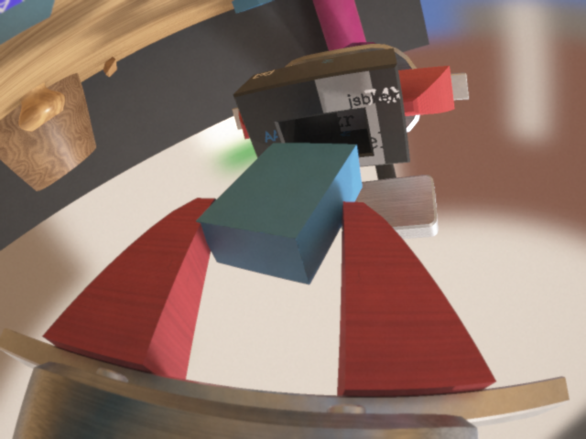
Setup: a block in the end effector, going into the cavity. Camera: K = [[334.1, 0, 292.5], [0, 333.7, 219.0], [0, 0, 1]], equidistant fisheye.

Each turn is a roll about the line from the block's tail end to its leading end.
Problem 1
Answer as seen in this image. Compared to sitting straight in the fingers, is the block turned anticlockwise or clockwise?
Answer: Anticlockwise

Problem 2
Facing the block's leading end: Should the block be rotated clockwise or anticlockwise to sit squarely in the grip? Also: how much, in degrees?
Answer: Anticlockwise, 12 degrees

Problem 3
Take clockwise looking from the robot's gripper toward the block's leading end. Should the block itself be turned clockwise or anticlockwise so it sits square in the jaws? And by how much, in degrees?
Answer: Clockwise, 12 degrees

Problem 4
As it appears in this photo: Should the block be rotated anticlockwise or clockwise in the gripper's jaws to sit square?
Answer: Clockwise
